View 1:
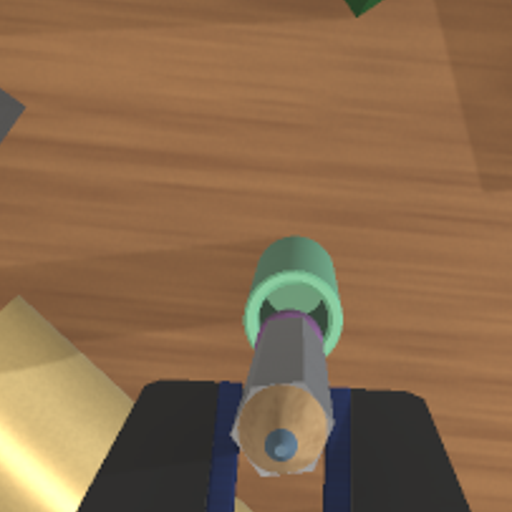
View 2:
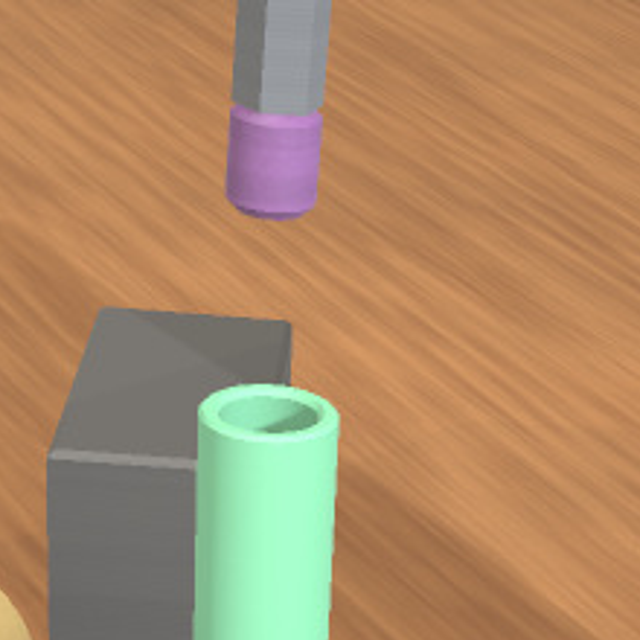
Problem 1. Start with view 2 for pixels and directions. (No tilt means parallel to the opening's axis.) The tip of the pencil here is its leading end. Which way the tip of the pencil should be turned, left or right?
It should be turned to the right.
